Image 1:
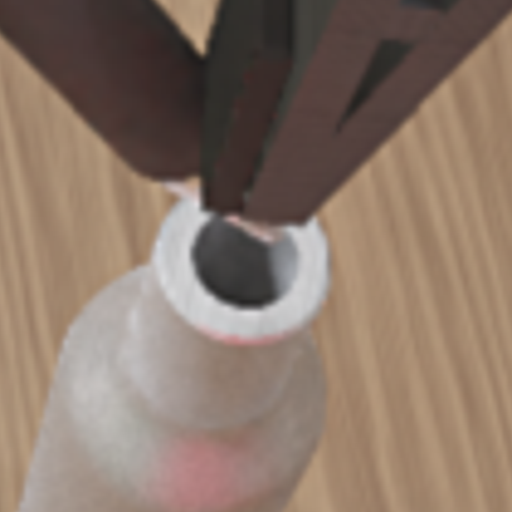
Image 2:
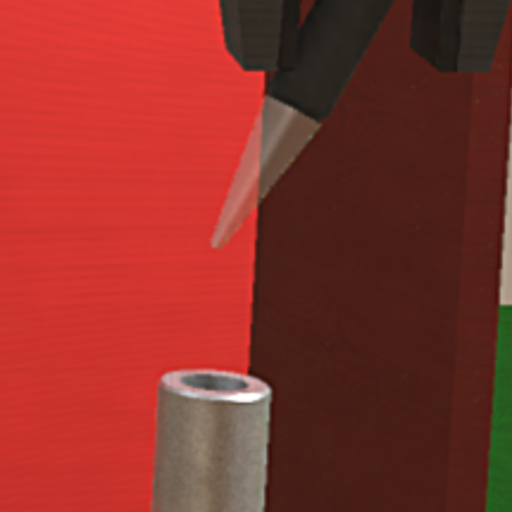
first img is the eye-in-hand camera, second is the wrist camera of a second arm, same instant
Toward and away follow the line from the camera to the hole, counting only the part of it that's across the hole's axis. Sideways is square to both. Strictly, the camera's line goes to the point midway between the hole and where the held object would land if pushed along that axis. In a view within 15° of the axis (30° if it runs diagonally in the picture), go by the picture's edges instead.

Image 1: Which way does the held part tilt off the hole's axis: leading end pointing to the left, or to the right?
right
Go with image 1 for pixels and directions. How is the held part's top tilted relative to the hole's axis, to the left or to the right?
left
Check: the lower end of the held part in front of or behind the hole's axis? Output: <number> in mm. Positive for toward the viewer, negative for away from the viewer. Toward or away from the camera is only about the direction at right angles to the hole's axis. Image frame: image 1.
3.8
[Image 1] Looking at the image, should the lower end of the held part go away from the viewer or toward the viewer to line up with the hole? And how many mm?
3.8 mm away
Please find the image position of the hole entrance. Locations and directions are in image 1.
(245, 258)
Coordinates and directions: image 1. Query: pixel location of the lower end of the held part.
(275, 232)
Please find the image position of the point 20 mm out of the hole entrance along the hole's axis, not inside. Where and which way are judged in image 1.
(292, 140)
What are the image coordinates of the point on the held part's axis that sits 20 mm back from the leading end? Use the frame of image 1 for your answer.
(167, 113)
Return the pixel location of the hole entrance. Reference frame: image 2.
(214, 382)
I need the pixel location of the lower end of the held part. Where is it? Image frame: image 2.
(214, 247)
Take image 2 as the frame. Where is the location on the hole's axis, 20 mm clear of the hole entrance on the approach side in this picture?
(223, 203)
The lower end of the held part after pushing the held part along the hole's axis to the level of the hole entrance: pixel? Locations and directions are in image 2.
(208, 373)
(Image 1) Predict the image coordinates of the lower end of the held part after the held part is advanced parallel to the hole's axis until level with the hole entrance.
(242, 312)
